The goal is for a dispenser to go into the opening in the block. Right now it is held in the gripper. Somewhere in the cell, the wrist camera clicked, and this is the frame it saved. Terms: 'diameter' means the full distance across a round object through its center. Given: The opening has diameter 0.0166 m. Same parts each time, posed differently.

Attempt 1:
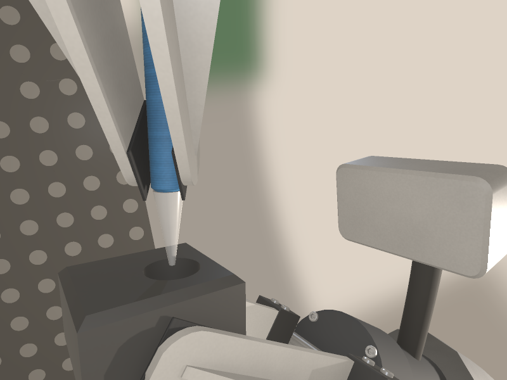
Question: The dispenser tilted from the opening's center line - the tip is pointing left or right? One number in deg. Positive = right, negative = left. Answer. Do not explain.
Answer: 0
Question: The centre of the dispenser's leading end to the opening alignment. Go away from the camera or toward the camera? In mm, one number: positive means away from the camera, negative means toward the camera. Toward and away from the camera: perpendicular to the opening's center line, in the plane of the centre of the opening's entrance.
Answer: 0.0
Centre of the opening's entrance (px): [172, 268]
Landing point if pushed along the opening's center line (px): [172, 268]

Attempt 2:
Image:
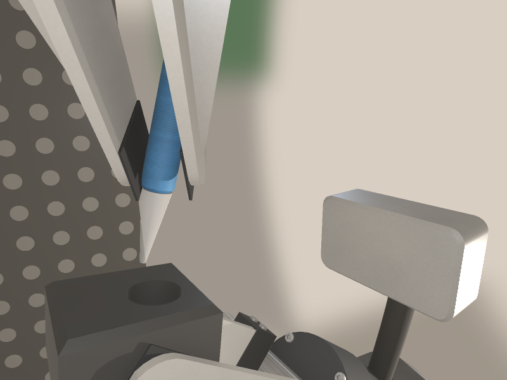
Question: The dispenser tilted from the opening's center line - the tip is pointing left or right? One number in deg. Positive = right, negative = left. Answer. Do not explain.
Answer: -8
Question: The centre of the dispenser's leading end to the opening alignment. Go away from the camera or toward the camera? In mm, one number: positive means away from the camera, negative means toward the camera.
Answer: +2.2
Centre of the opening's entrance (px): [155, 291]
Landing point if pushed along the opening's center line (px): [141, 295]

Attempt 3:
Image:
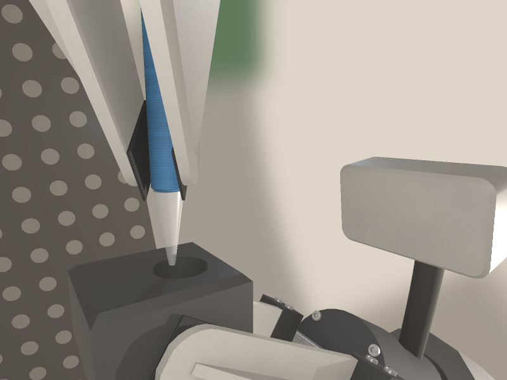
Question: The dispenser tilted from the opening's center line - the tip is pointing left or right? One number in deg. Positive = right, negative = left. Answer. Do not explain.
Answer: 0
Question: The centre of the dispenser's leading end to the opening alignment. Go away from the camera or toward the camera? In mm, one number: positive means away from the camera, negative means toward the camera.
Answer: +0.9
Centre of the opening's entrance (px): [180, 267]
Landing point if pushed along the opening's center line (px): [172, 269]

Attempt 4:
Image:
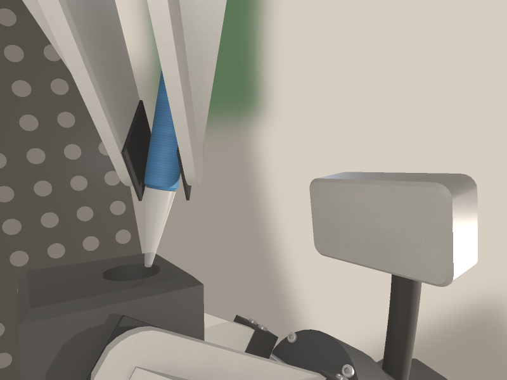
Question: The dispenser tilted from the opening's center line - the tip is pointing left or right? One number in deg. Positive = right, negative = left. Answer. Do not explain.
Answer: -10
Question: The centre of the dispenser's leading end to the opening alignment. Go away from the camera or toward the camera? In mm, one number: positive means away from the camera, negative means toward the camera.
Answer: +5.3
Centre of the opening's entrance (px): [132, 271]
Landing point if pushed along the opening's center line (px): [148, 275]

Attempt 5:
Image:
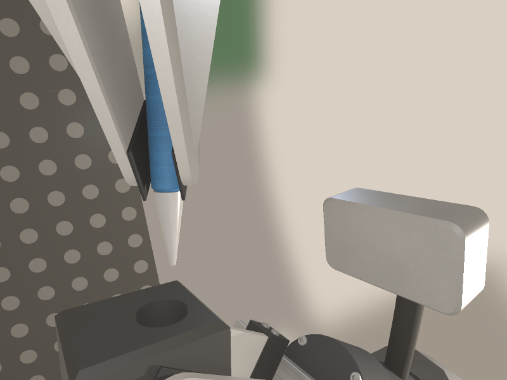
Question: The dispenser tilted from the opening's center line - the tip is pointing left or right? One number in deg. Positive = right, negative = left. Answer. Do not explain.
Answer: 0
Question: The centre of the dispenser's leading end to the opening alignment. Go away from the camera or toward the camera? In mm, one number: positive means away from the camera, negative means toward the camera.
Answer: +4.7
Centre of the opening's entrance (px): [162, 312]
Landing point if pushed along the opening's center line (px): [175, 318]

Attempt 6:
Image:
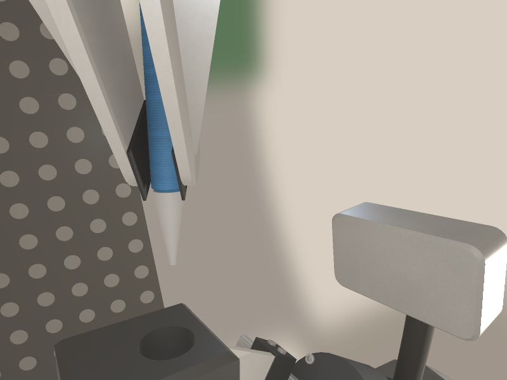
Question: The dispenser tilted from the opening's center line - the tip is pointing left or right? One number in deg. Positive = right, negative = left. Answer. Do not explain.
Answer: 0
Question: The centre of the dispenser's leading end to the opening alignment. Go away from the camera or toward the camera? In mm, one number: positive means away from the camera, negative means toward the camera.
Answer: -2.4
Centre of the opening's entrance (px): [167, 341]
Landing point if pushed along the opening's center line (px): [176, 335]

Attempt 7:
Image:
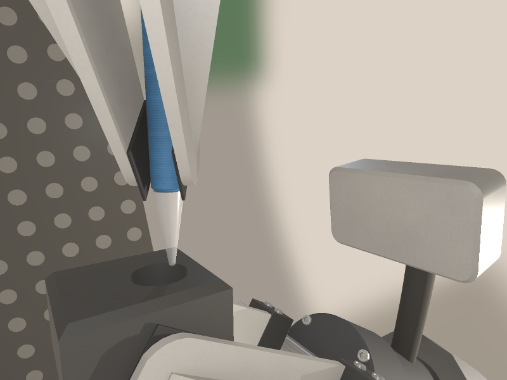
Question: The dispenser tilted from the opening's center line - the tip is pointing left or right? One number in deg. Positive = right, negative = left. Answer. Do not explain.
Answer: 0
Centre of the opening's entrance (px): [159, 273]
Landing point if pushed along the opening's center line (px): [172, 272]

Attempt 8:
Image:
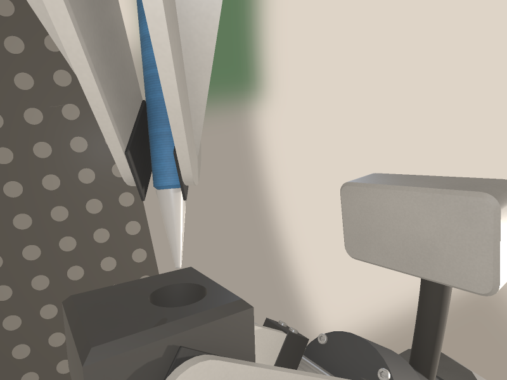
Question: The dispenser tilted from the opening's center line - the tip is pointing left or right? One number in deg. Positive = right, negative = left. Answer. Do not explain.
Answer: +2
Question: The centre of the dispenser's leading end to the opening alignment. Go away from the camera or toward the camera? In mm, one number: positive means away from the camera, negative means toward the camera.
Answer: +1.7
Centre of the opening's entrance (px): [178, 294]
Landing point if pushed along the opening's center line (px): [180, 296]
